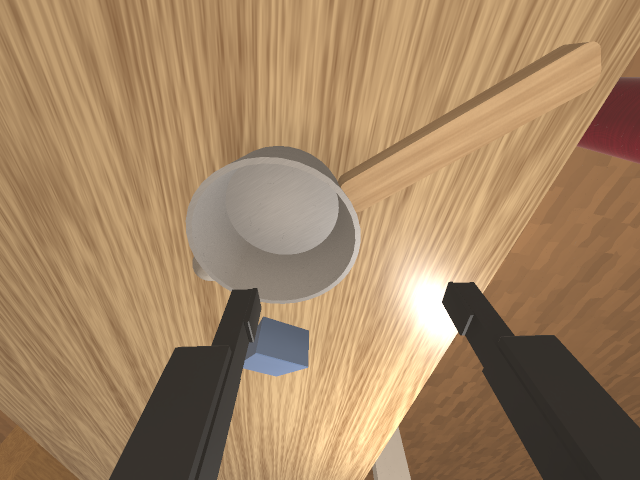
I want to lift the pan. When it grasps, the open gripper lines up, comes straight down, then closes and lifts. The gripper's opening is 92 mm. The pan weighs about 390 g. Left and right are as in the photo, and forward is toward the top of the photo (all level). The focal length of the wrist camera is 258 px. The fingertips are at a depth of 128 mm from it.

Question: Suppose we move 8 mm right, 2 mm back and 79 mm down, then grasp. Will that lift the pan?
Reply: Yes.

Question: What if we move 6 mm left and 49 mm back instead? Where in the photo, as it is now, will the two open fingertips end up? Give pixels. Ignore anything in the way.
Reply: (259, 356) and (412, 351)

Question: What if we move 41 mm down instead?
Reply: (271, 250) and (416, 245)

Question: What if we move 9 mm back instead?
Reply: (261, 310) and (440, 304)

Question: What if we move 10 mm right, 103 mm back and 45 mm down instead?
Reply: (295, 345) and (401, 341)

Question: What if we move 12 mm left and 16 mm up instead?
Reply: (225, 324) and (432, 317)

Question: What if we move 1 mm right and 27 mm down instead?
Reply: (270, 263) and (426, 258)

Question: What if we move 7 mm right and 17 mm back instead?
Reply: (277, 320) and (450, 314)

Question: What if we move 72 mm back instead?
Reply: (273, 377) and (415, 372)
